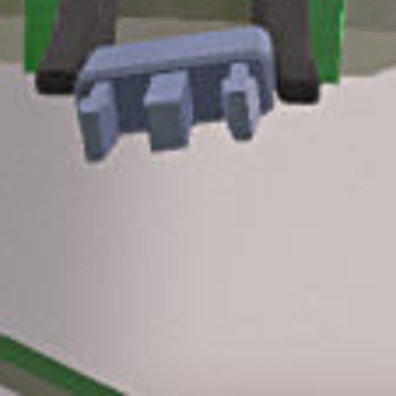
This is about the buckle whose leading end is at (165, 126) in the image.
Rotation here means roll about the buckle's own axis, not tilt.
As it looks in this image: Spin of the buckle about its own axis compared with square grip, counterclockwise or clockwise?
Counterclockwise
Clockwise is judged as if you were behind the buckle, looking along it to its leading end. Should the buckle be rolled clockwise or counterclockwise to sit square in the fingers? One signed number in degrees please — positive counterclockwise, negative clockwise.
11
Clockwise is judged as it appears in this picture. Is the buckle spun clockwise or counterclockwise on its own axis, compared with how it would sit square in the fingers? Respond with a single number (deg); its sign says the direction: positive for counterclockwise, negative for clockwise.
11
